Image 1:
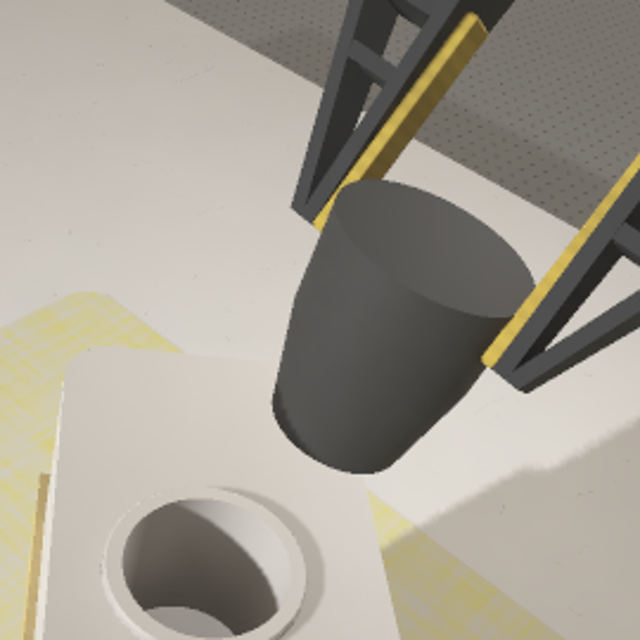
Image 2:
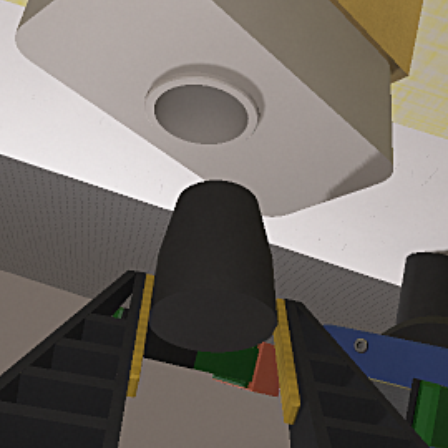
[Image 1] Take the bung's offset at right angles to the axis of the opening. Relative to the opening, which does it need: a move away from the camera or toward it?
toward
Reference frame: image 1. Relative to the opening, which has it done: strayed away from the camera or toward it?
away
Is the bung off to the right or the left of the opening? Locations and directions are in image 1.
It's off to the right.
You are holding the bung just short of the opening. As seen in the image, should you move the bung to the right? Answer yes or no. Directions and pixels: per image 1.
No
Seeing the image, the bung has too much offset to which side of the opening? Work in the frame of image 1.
The right
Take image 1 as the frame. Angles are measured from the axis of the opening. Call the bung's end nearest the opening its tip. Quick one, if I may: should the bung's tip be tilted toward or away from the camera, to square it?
Away
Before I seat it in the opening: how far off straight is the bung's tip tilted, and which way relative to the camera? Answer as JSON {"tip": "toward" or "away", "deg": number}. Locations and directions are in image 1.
{"tip": "toward", "deg": 4}
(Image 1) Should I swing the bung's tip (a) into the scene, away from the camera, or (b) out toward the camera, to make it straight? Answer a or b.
a
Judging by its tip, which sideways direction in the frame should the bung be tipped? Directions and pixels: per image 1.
Right
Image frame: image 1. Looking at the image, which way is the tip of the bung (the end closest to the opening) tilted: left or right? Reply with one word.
left
